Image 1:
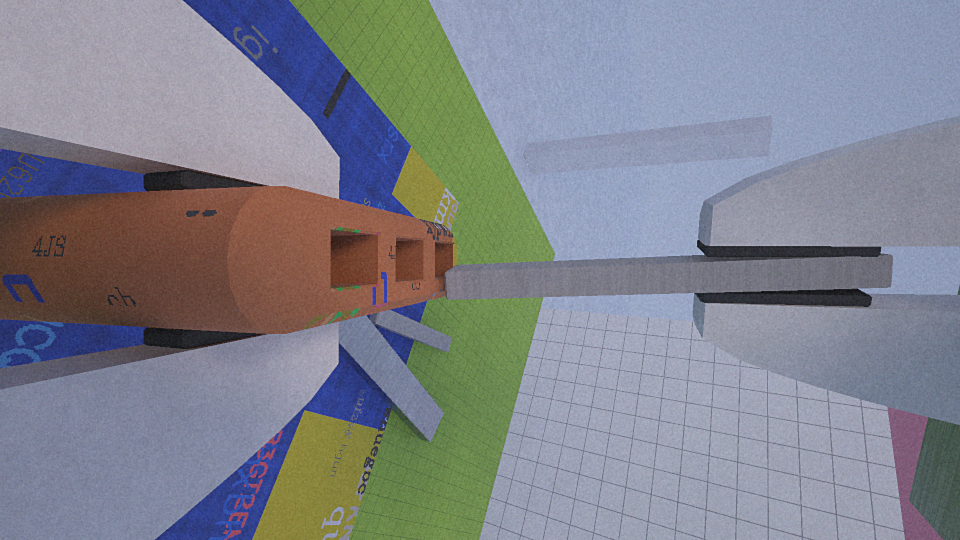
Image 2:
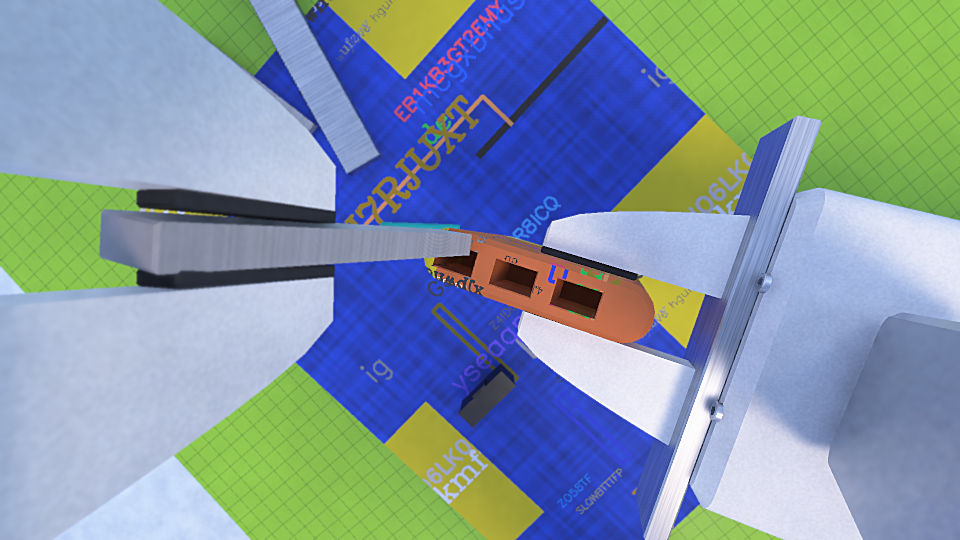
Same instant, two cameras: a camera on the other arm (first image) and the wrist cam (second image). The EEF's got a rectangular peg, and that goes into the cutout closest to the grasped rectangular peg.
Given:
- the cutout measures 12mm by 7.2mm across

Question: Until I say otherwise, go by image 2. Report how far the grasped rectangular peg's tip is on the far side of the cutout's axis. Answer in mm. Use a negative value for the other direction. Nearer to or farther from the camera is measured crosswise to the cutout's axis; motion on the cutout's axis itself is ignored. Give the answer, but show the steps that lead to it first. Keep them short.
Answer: Image 2: leading end at [454, 242], cutout at [454, 258]
Image 1: leading end at [450, 281], cutout at [445, 260]
Let g be the gap along the axis, d the offset away from image 2's camera, and s the offset downward in image 2
s ≈ -4.7 mm
In image 2 it looks -0.2 mm out along the axis: 0.37 g + 0.93 d + 0.05 s = -0.2
In image 1 it looks 1.0 mm out along the axis: 0.94 g + 0.32 d - 0.09 s = 1.0
Solving: g = 0.7 mm, d = -0.2 mm
So: -0.2
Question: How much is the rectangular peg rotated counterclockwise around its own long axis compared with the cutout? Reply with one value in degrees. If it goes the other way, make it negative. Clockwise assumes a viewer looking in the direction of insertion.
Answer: 8
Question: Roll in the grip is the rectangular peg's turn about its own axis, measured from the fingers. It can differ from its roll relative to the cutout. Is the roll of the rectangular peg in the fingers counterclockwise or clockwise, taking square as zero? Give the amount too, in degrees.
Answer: clockwise, 8°
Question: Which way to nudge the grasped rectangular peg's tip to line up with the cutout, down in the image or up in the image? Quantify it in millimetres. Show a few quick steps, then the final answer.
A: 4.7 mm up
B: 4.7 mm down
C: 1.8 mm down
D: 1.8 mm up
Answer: Leading end at [454, 242], cutout at [454, 258]
Gap along the axis ≈ 0.7 mm
Pushed straight in, it lands at [455, 242]
Its miss has a component of 16.6 px up in the image
Scale that way ≈ 3.55 px/mm
Offset = 16.6 / 3.55 = 4.7 mm
So: B
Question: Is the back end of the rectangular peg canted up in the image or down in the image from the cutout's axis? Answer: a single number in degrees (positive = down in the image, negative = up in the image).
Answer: 1
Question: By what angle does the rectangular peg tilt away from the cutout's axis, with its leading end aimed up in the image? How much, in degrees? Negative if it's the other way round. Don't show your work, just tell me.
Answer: 1
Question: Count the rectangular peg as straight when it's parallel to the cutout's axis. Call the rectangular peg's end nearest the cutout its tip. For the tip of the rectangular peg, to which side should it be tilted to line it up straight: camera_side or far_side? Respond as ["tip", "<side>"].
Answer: ["tip", "far_side"]
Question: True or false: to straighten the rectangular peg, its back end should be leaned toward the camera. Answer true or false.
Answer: true
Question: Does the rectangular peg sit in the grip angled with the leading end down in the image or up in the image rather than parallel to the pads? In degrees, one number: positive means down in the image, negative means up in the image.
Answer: -1
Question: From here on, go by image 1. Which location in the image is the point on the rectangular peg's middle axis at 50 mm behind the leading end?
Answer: [699, 272]
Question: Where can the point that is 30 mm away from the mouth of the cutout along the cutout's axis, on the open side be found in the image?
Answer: [591, 260]
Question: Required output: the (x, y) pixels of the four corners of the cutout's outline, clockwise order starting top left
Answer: [435, 241], [454, 244], [454, 276], [435, 278]
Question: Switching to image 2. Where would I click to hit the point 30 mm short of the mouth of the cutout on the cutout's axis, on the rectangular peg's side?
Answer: [403, 260]
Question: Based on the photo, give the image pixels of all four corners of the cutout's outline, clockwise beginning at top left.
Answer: [438, 240], [477, 252], [470, 277], [432, 264]
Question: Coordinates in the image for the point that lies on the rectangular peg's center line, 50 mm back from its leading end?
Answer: [324, 241]
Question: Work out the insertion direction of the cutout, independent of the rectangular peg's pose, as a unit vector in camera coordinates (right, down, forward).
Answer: [0.30, -0.03, 0.95]
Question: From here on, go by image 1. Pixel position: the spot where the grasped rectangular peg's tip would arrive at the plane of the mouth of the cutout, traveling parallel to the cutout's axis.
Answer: [447, 281]
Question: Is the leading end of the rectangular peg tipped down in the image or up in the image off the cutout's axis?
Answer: down
